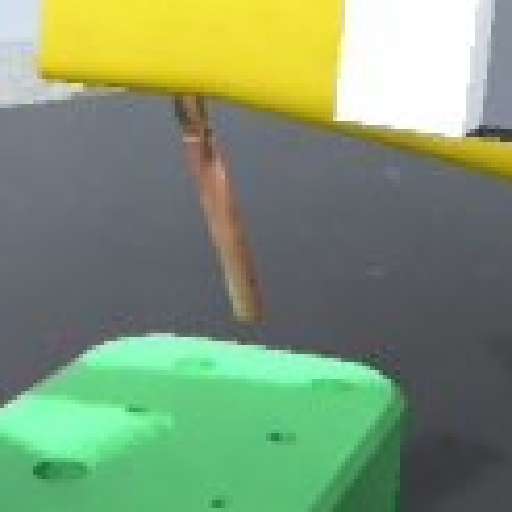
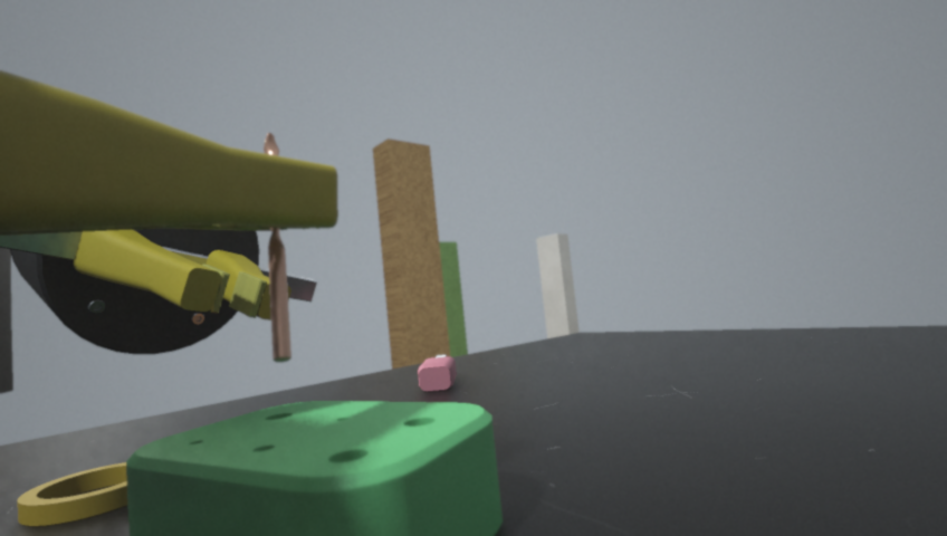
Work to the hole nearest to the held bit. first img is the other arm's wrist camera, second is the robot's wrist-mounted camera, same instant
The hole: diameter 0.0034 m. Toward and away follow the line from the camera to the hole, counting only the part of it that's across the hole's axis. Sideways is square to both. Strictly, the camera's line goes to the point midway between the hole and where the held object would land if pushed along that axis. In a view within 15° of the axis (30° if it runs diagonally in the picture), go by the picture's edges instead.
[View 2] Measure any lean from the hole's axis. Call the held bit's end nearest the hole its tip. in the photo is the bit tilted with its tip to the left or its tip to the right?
left

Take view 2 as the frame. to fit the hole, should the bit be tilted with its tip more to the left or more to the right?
right

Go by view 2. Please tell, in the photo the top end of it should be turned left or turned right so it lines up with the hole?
left

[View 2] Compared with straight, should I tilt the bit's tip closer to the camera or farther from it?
Farther from the camera.

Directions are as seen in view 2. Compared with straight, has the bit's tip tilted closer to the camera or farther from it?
Closer to the camera.

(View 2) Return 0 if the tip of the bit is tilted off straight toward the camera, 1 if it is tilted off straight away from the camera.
0

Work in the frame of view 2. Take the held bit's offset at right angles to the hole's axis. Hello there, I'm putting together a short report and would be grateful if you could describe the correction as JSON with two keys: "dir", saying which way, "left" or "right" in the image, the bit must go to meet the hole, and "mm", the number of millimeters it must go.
{"dir": "left", "mm": 3.9}

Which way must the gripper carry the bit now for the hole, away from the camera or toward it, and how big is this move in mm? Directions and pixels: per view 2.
Toward the camera, 2.6 mm.

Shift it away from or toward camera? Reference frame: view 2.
Toward

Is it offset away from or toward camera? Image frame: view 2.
Away
